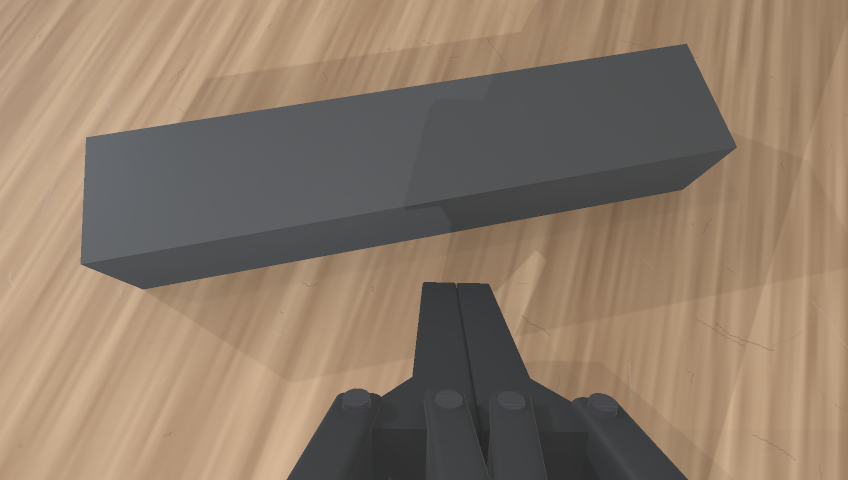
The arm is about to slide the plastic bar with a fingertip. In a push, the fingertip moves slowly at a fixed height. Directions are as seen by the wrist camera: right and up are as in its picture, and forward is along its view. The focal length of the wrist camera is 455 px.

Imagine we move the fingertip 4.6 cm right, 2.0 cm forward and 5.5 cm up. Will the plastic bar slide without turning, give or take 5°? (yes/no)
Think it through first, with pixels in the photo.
The push goes from [454, 308] to [592, 127].
In the photo, it goes mostly up.
The center of mass is at [415, 166].
The push's line passes right of the center of mass.
Pushing up, right of the center of mass, turns it counterclockwise.
Answer: no

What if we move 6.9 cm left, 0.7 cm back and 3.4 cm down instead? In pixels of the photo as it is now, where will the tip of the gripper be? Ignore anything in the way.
[195, 441]

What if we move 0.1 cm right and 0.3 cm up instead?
[458, 298]

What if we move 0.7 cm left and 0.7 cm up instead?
[429, 284]

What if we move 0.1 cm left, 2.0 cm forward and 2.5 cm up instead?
[446, 222]

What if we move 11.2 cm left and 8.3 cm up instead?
[53, 11]

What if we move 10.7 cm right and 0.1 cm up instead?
[839, 305]

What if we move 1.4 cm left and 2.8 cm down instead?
[405, 406]
